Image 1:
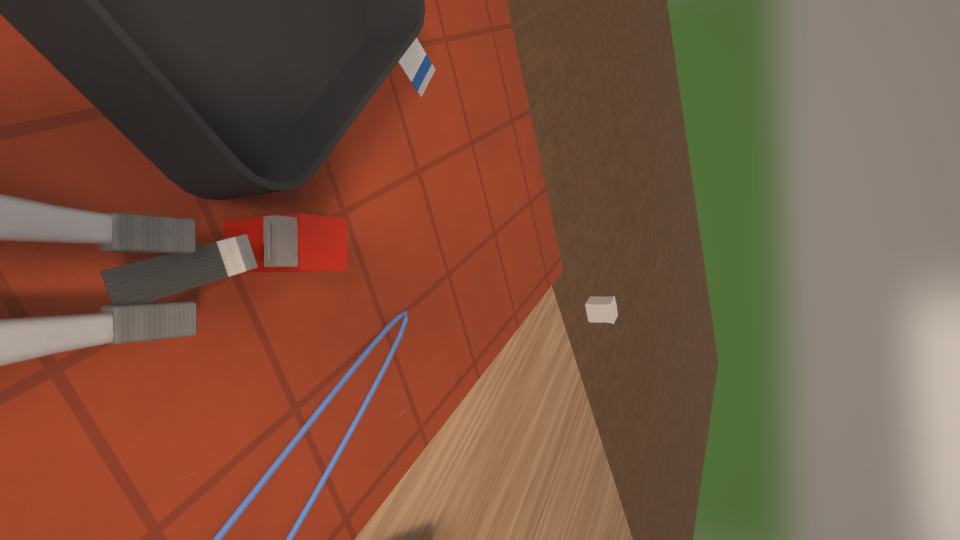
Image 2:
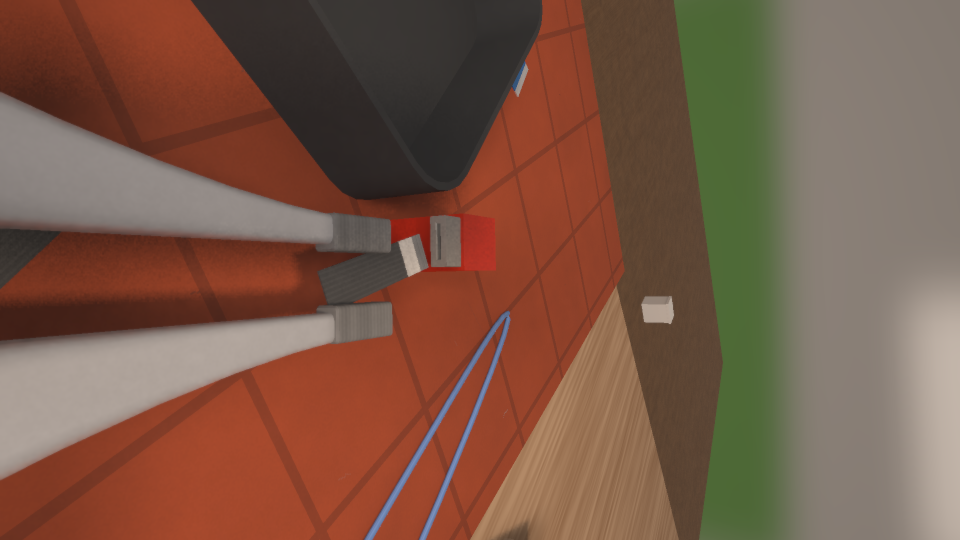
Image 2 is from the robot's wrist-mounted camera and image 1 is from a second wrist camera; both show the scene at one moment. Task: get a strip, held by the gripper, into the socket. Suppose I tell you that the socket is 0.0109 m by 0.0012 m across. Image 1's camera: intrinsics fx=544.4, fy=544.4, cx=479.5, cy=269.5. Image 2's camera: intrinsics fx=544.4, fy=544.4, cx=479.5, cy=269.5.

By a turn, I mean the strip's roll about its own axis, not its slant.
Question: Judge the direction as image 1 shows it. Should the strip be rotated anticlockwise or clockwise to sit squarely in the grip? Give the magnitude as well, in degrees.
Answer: clockwise, 6°
